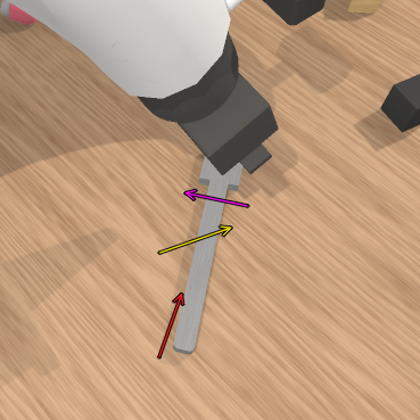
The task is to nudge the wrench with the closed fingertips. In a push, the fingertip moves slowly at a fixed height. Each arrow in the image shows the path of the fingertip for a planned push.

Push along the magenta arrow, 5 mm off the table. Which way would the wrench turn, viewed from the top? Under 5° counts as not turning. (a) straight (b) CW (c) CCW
c
